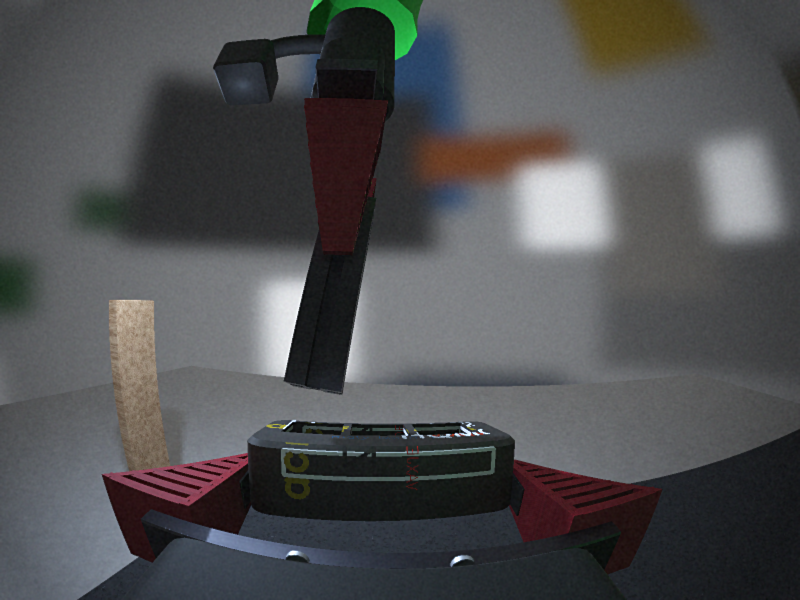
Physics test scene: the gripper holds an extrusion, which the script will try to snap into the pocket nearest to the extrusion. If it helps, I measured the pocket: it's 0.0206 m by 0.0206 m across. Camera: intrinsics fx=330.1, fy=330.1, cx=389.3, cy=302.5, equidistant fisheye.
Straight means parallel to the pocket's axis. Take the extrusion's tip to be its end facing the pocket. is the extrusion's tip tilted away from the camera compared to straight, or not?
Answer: no

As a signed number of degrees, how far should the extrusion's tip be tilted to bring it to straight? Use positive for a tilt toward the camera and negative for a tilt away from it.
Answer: -8°

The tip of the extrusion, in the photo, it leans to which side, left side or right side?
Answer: left

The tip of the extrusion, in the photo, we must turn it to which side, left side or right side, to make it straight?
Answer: right
